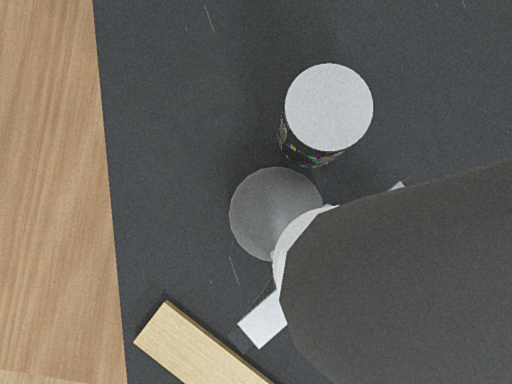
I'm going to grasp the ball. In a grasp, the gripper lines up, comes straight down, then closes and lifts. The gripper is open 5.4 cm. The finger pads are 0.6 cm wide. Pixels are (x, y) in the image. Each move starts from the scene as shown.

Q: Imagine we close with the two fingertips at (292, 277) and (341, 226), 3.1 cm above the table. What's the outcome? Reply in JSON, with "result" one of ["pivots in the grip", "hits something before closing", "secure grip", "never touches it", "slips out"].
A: {"result": "never touches it"}

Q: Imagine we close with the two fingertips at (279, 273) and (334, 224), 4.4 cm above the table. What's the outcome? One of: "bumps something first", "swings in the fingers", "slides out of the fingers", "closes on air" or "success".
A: slides out of the fingers
